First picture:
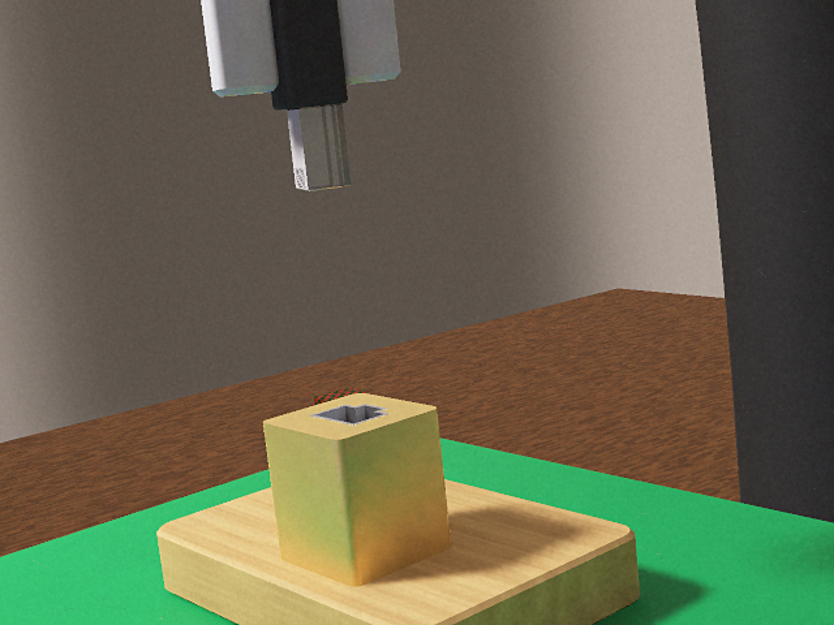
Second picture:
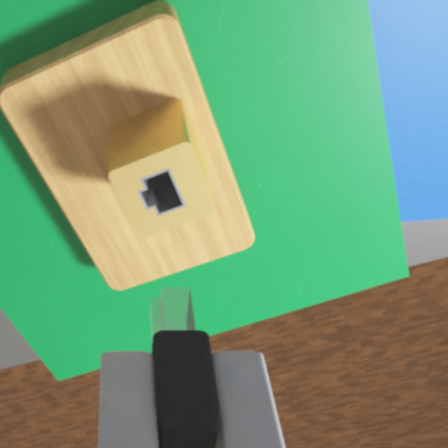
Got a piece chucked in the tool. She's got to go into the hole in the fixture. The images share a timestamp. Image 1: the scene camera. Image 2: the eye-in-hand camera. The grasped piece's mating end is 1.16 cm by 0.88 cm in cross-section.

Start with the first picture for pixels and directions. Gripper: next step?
Turn the piece 24° counterclockwise, as seen from its back end. Move the piece 1 mm right and 3 mm towards the camera. Then push it straight in.
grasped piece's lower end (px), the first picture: (319, 188)
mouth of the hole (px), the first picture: (349, 414)
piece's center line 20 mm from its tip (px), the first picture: (306, 79)
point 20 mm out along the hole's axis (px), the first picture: (336, 311)
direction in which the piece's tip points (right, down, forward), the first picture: [0.10, 0.98, 0.17]
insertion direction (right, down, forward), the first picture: [0.11, 0.98, 0.18]
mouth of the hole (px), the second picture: (163, 192)
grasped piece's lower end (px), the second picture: (173, 304)
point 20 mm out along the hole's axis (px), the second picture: (168, 234)
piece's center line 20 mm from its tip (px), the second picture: (180, 370)
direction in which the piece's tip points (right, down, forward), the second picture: [0.00, -0.68, 0.74]
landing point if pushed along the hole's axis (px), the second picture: (162, 202)
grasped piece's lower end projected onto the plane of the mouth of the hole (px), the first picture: (346, 410)
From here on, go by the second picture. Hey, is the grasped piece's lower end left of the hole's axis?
yes
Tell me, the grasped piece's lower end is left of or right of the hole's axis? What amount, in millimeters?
1 mm left
